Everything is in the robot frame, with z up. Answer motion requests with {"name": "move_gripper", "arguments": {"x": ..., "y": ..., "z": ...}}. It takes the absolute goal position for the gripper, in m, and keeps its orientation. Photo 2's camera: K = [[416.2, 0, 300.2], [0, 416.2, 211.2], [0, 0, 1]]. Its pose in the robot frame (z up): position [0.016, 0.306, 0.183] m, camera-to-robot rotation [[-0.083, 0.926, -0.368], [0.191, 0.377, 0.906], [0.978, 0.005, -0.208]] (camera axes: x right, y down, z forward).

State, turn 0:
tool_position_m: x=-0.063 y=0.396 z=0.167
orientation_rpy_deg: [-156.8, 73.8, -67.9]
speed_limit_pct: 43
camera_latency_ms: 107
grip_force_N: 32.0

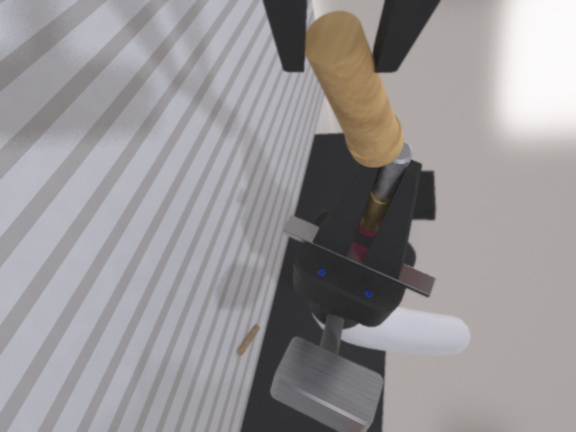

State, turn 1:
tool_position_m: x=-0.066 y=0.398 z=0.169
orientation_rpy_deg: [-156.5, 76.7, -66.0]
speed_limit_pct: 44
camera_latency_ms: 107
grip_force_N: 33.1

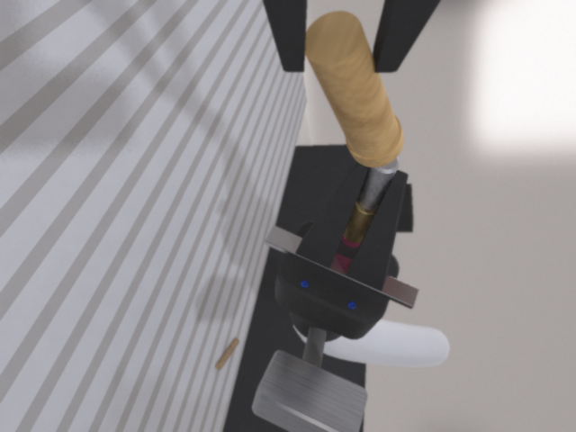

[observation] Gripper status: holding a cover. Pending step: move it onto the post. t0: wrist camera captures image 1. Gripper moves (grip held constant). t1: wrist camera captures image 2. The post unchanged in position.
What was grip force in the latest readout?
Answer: 33.1 N
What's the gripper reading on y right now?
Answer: 0.398 m
